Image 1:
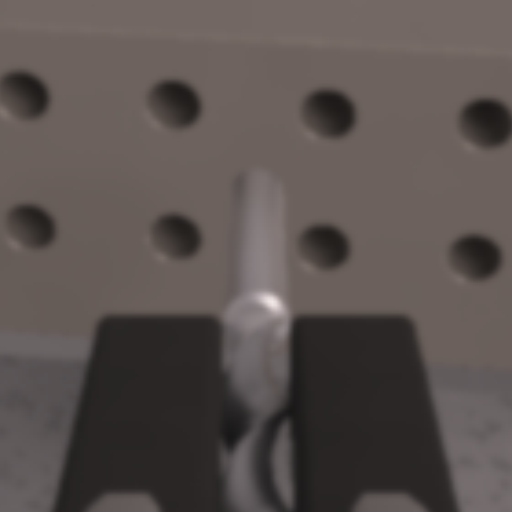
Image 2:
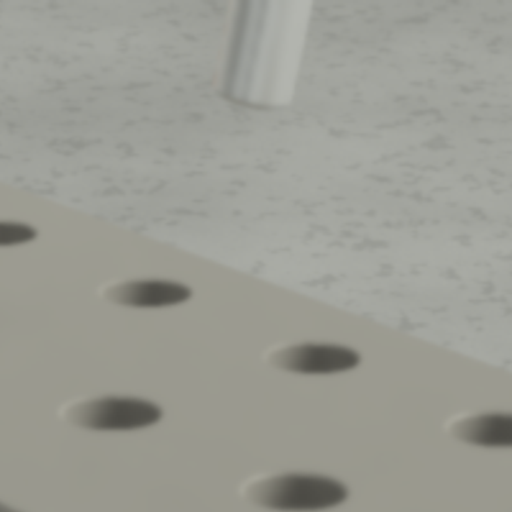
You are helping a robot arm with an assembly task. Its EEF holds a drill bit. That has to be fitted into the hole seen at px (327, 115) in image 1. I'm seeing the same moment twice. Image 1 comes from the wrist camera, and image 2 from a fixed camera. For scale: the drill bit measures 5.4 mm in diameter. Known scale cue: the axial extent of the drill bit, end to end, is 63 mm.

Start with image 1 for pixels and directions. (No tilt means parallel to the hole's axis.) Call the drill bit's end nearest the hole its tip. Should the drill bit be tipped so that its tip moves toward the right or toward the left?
Its tip should move toward the right.

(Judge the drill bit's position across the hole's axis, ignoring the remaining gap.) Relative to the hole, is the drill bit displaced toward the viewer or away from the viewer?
Away from the viewer

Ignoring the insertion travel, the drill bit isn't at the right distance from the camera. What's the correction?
Bring it closer to the camera.

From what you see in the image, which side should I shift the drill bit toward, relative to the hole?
The right

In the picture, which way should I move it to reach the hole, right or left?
right

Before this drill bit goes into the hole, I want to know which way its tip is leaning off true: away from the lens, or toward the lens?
Away from the lens

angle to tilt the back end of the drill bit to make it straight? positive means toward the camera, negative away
-10°

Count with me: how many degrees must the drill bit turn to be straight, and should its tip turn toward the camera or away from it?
10 degrees, toward the camera.
